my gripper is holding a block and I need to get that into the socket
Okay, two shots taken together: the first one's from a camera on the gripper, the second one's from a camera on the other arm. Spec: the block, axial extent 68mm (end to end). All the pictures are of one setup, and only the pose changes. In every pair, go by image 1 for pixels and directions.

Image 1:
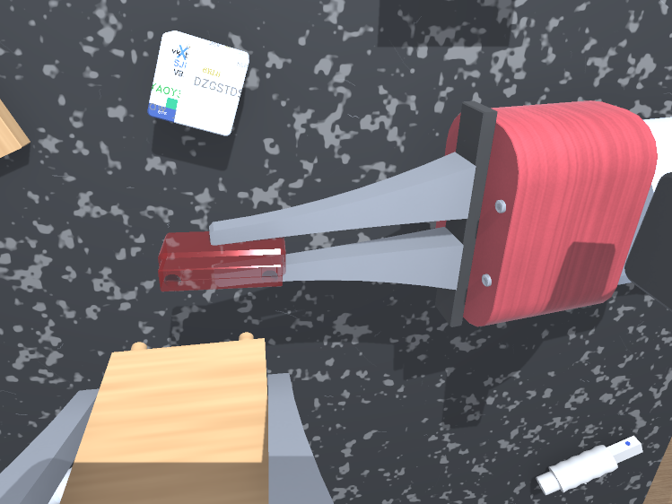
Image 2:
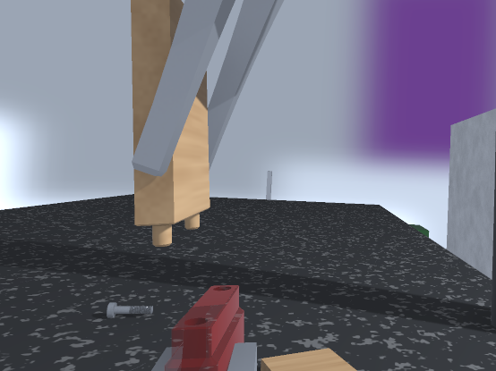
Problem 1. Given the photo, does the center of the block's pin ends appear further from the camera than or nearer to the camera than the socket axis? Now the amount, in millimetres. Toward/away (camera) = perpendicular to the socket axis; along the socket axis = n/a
further, 12.2 mm

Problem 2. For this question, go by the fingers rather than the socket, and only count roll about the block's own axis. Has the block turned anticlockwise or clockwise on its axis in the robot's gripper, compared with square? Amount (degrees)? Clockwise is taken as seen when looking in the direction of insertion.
0°

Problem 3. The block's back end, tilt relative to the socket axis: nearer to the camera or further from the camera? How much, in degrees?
further, 1°

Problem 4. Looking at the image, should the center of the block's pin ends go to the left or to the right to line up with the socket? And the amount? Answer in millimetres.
right, 6.0 mm

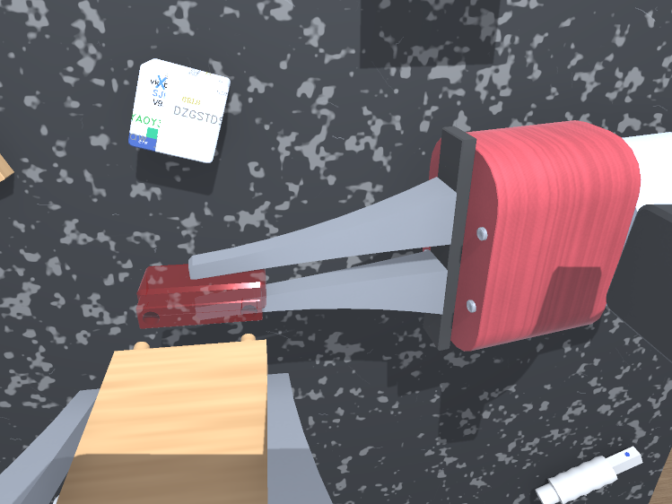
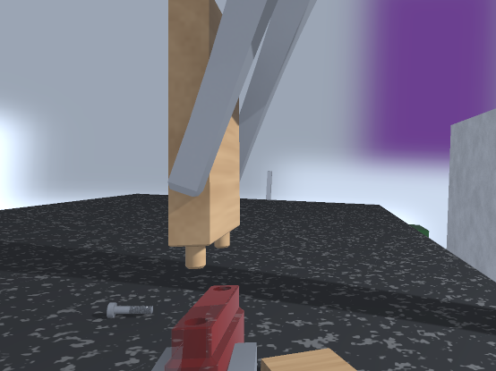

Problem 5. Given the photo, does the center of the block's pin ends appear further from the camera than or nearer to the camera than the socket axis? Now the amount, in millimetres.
0.0 mm

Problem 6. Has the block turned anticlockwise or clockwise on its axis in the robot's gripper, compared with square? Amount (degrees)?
0°

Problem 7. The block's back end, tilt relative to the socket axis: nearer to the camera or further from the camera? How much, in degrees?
0°

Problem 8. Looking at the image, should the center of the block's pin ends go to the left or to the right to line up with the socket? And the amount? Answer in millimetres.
0.0 mm

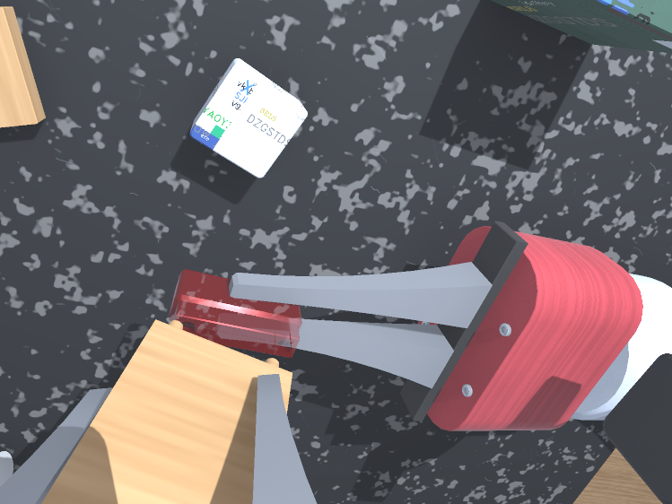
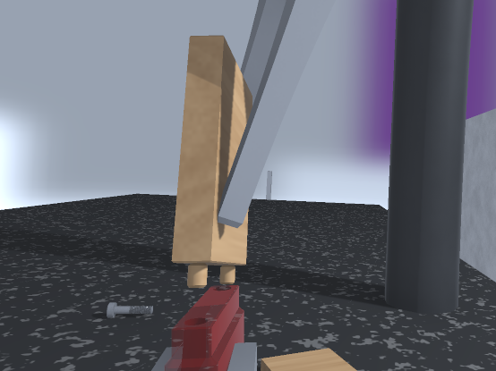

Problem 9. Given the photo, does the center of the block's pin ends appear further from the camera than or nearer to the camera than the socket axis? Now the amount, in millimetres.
nearer, 1.0 mm

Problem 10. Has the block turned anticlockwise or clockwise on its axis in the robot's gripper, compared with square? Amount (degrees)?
clockwise, 24°

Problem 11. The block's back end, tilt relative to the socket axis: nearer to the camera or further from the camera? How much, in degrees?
nearer, 4°

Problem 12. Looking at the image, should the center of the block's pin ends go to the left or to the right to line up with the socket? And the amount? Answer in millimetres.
right, 3.6 mm

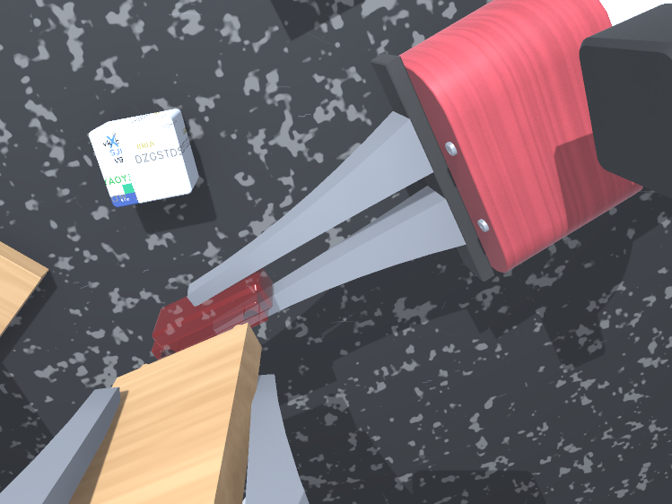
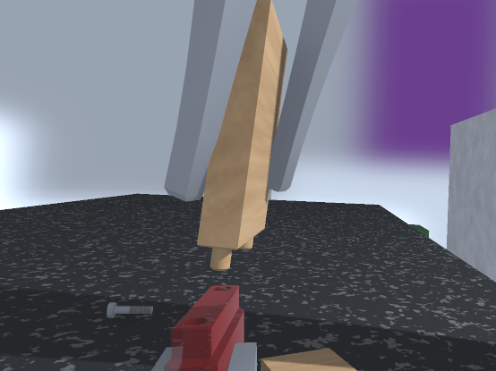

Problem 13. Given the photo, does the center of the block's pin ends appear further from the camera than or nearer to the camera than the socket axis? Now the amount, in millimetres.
nearer, 4.6 mm

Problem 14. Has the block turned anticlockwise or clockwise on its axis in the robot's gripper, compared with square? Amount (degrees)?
anticlockwise, 23°

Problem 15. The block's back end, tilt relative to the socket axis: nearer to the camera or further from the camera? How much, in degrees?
nearer, 6°

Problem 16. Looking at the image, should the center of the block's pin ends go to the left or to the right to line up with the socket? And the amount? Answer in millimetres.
right, 4.4 mm
